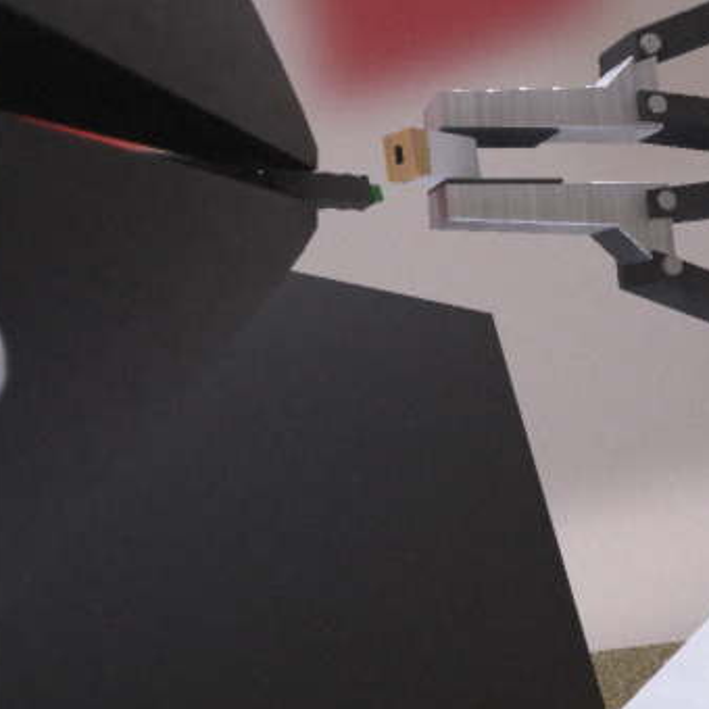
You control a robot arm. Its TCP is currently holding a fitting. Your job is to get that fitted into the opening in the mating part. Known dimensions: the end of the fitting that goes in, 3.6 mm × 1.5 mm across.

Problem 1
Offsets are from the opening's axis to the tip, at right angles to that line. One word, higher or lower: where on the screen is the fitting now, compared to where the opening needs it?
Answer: lower
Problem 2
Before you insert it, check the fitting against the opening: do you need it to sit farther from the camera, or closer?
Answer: Farther
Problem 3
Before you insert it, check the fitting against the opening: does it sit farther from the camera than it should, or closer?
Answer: Closer
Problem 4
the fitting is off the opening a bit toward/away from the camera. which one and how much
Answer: toward, 2 mm
